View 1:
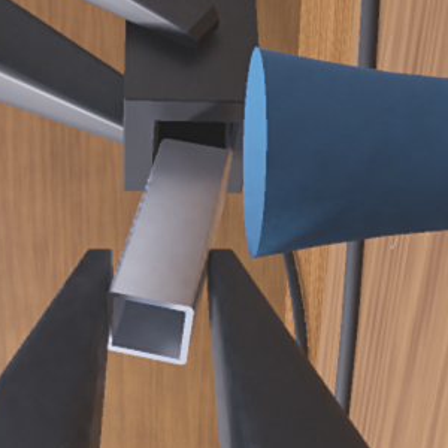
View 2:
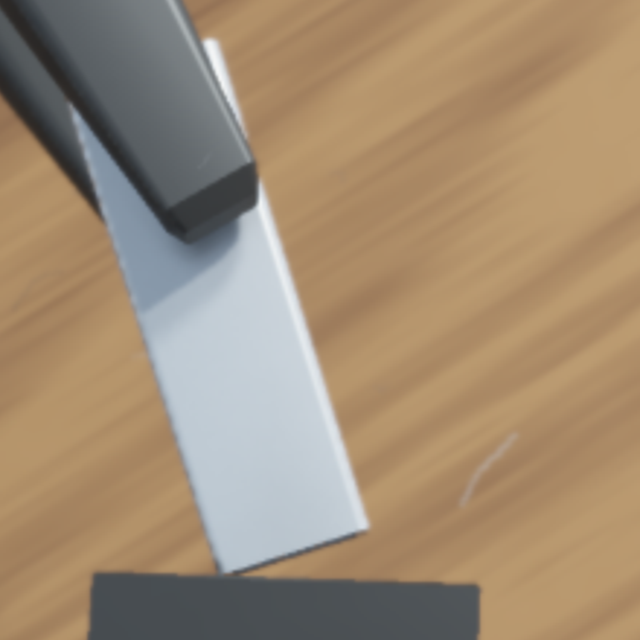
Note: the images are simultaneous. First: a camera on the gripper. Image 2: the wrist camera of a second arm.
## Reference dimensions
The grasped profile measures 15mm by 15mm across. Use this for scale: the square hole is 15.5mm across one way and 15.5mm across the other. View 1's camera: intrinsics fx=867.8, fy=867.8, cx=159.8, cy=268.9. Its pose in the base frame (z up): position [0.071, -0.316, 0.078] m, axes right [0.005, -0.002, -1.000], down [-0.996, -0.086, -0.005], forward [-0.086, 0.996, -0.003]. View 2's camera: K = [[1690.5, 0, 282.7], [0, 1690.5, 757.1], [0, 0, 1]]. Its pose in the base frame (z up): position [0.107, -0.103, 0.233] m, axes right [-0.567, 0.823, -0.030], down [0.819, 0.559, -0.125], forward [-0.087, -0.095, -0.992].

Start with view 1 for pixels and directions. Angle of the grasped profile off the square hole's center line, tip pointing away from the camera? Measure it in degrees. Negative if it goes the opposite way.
21.0
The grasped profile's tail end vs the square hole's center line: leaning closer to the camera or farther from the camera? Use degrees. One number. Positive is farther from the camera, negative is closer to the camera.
-21.0
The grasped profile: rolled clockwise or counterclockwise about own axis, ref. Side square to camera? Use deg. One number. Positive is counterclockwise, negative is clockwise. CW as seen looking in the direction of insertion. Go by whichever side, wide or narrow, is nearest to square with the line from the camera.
7.3
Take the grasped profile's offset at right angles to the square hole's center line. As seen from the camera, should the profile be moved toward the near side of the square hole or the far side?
near
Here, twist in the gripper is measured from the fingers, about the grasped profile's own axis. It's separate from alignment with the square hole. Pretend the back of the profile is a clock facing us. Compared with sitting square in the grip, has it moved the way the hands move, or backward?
It has moved the way the hands move, 4.4°.
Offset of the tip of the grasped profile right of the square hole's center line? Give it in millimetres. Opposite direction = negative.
0
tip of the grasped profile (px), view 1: (193,173)
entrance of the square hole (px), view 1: (193,146)
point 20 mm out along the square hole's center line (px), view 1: (195,227)
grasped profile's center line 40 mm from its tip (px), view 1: (155,302)
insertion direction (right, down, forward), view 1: [0.00, -0.89, 0.45]
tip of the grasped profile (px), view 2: (295,554)
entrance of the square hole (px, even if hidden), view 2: (275,611)
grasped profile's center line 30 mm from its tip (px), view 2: (201,258)
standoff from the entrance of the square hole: 6 mm
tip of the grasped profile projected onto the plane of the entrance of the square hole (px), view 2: (292,612)
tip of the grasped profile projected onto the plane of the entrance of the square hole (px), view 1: (193,150)
